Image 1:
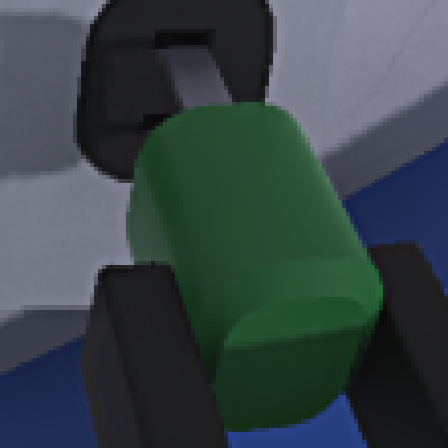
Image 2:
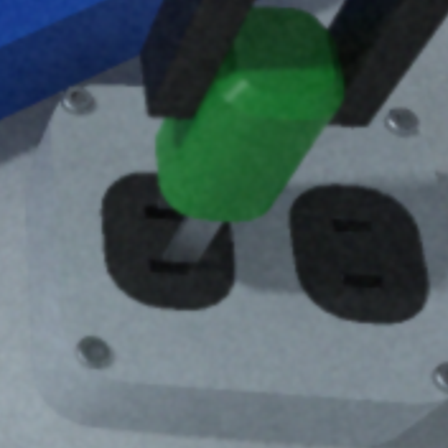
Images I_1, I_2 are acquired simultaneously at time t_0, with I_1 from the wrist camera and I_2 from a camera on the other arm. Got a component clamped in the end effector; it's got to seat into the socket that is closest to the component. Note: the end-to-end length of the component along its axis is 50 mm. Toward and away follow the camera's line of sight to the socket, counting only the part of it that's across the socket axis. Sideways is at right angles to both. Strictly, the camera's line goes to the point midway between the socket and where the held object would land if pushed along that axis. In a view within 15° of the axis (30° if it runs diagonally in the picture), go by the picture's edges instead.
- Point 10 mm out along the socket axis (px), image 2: (187, 210)
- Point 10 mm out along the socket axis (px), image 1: (193, 124)
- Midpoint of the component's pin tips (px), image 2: (176, 233)

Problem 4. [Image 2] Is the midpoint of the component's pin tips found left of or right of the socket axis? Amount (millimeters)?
1 mm right
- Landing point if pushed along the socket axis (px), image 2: (171, 239)
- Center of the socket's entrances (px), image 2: (168, 239)

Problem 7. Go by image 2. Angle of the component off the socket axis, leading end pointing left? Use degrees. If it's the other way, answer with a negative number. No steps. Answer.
-3
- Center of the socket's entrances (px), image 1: (175, 83)
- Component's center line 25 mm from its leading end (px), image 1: (224, 212)

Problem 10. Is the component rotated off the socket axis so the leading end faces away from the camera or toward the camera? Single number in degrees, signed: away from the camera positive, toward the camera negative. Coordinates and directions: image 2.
-2
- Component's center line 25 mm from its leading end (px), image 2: (223, 151)
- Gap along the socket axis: 2 mm
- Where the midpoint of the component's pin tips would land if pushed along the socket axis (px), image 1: (170, 83)
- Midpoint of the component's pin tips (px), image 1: (174, 92)
